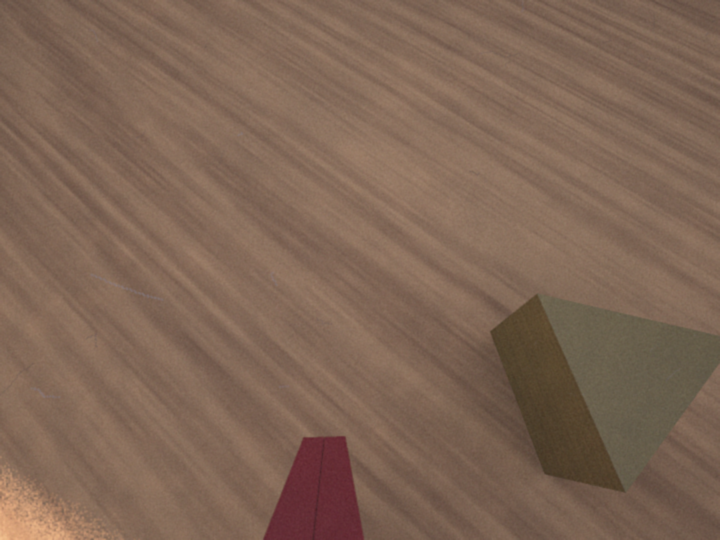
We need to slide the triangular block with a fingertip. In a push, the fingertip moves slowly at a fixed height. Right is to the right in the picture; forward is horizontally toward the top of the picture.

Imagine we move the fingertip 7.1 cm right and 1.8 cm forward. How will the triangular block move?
It slides along with almost no turn.

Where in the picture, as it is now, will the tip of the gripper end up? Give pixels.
[582, 382]

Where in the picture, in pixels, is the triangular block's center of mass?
[586, 379]

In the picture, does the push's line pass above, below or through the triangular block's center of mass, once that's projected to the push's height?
Through it
